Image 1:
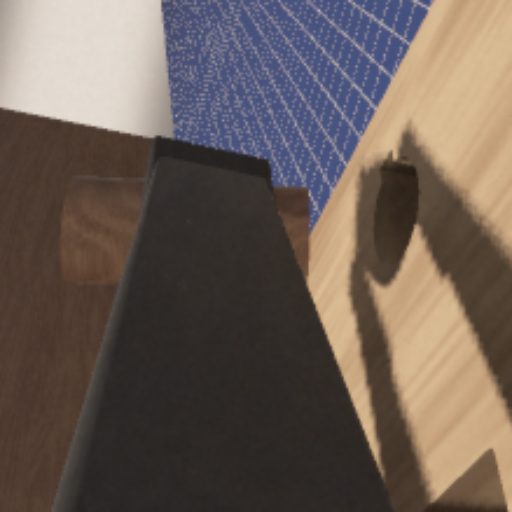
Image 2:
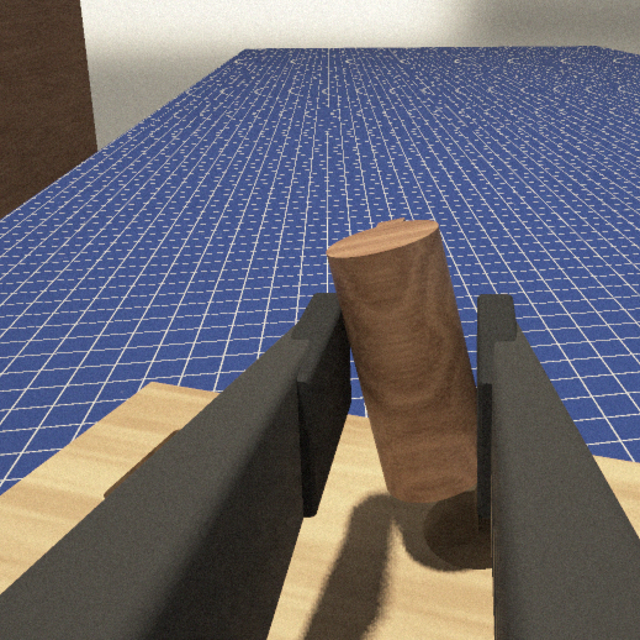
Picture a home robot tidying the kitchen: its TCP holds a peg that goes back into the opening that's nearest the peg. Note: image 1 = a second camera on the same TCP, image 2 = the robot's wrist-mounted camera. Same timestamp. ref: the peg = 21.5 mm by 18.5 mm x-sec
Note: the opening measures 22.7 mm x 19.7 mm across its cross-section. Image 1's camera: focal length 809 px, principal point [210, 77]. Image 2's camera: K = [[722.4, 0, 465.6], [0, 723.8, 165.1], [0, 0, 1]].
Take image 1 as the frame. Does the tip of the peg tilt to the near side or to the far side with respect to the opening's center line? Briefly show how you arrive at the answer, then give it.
If it were straight, the peg would be seen about 74° from end-on
It's seen about 85° from end-on
Its tail end leans 85 - 74 = 11° to the far side, so its tip points to the near side
Answer: Near side
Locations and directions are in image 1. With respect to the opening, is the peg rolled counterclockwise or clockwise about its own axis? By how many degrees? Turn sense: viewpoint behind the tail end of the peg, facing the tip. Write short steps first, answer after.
Across its tip, its midline runs from [301, 281] to [308, 196]
Matched to the opening, that would run from [300, 272] to [309, 205]
So it's rolled about 15° counterclockwise
Answer: Counterclockwise, 15 degrees
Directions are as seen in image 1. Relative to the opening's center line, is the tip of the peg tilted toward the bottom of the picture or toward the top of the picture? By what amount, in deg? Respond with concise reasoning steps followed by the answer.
Tip at [304, 240]
30 mm back along its center line: [133, 231]
If it were straight, that would be at [136, 208]
The difference has a component of 25.1 px toward the bottom of the picture
At about 5.89 px/mm, that's 25.1 / 5.89 = 4.3 mm
Its tail end leans asin(4.3 / 30) = 8° that way, so its tip points toward the top of the picture
Answer: Up, 8 degrees
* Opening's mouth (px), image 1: [394, 210]
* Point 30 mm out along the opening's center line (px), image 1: [232, 178]
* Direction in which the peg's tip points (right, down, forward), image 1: [1.00, 0.04, -0.03]
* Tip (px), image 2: [438, 467]
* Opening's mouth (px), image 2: [477, 527]
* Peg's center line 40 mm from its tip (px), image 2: [384, 243]
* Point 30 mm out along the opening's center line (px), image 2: [479, 376]
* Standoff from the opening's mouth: 15.4 mm
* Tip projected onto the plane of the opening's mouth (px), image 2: [439, 545]
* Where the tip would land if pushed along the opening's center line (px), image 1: [387, 255]
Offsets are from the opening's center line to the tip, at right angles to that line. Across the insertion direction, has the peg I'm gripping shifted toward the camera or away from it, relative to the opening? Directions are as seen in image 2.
It has shifted toward the camera.
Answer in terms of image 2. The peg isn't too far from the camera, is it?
No, it isn't.
